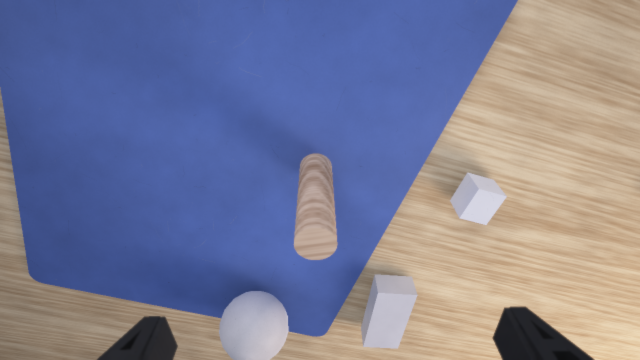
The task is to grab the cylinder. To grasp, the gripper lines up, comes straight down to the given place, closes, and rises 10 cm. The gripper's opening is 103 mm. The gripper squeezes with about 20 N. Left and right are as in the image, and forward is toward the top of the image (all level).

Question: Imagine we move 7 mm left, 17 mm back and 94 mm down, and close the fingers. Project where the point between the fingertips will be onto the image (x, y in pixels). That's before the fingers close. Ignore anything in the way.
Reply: (314, 196)

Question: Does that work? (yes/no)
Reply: no
